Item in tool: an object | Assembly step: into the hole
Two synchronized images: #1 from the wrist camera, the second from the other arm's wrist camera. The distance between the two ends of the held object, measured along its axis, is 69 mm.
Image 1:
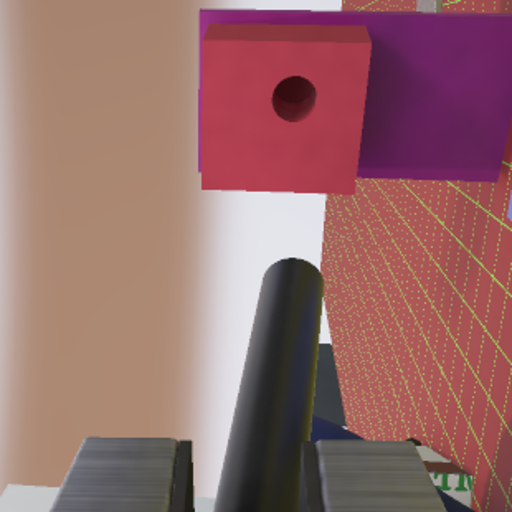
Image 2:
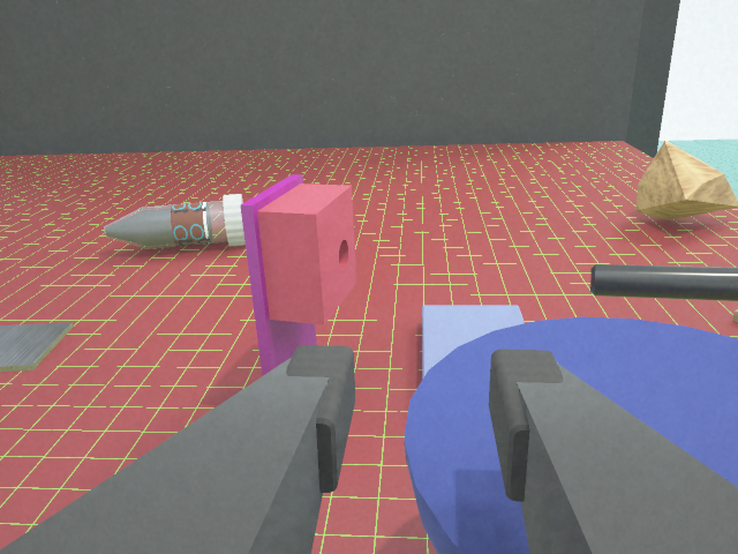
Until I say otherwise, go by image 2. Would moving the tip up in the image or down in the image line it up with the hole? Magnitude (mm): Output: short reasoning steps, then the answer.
Tip at (590, 280), hole at (343, 254)
Gap along the axis ≈ 80.0 mm
Pushed straight in, it lands at (337, 261)
Its miss has a component of 7.0 px down in the image
Scale that way ≈ 2.94 px/mm
Offset = 7.0 / 2.94 = 2.4 mm
Answer: up, 2.4 mm

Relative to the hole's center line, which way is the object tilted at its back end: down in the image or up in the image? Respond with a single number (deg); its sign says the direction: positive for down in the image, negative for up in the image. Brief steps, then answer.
Tip at (590, 280)
30 mm back along its center line: (705, 283)
If it were straight, that would be at (702, 288)
The difference has a component of 5.1 px up in the image
At about 3.55 px/mm, that's 5.1 / 3.55 = 1.4 mm
Its back end leans asin(1.4 / 30) = 3° that way, so its tip points down in the image
Answer: -3

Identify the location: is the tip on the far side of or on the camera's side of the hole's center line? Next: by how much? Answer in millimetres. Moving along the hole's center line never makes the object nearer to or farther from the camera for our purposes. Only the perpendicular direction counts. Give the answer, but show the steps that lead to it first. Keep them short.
Image 2: tip at (590, 280), hole at (343, 254)
Image 1: tip at (293, 281), hole at (294, 99)
Let g be the gap along the axis, d the offset away from image 2's camera, and s the offset downward in image 2
s ≈ 2.4 mm
In image 2 it looks 74.0 mm out along the axis: 0.95 g + 0.32 d = 74.0
In image 1 it looks 26.3 mm out along the axis: 0.25 g - 0.86 d + 0.44 s = 26.3
Solving: g = 80.0 mm, d = -6.1 mm
Answer: camera's side, 6.1 mm

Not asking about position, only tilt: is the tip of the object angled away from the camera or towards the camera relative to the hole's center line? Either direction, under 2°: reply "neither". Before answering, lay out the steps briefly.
If it were straight, the object would be seen about 95° from end-on
It's seen about 90° from end-on
Its back end leans 95 - 90 = 5° towards the camera, so its tip points away from the camera
Answer: away

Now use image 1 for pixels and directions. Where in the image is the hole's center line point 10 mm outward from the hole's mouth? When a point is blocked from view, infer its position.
(294, 111)

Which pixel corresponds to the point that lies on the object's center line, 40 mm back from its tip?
(267, 453)

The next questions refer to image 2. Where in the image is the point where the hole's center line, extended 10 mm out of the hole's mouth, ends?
(371, 256)

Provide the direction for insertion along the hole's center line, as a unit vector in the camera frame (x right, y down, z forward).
[-0.96, -0.08, 0.27]

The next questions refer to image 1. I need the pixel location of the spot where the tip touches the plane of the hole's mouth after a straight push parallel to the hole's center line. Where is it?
(292, 127)

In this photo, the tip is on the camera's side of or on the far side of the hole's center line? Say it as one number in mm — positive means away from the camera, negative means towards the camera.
+6.3
